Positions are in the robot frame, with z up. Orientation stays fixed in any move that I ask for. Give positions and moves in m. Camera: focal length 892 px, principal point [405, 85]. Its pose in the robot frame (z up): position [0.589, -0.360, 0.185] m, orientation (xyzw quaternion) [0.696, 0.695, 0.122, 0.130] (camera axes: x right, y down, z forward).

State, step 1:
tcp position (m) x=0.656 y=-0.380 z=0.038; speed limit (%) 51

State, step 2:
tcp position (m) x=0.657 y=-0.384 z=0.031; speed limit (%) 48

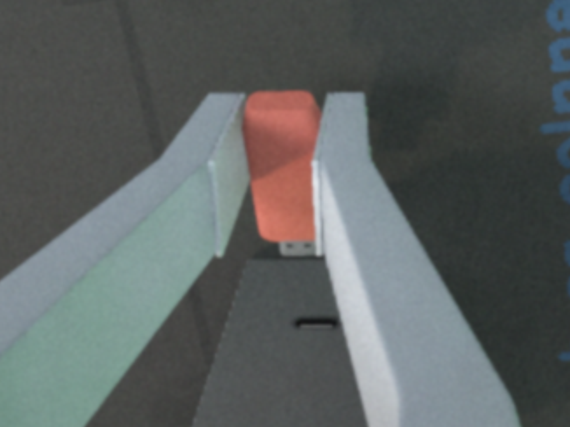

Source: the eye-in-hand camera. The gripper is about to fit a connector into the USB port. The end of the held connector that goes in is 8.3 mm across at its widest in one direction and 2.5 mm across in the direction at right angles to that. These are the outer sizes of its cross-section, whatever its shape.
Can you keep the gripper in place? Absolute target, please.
x=0.657 y=-0.384 z=0.031
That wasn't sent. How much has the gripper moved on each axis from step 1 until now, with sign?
x=0.001 y=-0.004 z=-0.007
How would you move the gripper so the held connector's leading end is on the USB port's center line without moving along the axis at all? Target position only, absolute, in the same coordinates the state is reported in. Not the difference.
x=0.657 y=-0.381 z=0.033
